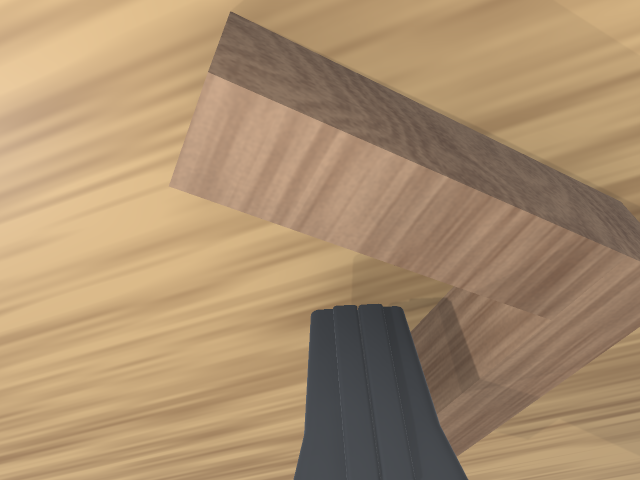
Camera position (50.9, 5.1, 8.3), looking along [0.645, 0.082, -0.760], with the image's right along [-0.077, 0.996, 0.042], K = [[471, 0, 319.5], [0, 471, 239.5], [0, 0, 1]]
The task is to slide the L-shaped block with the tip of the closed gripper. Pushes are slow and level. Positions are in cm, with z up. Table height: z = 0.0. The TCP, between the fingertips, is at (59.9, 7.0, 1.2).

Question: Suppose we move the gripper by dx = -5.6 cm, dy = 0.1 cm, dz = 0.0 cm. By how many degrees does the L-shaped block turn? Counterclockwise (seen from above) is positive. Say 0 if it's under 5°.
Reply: -13
